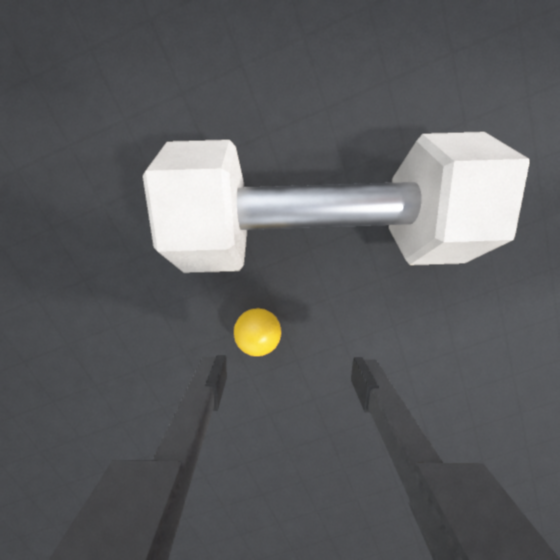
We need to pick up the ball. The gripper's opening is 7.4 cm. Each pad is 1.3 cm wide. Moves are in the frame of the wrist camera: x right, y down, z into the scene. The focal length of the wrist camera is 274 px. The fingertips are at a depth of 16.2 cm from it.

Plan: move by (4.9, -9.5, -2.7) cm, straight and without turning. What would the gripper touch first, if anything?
The dumbbell
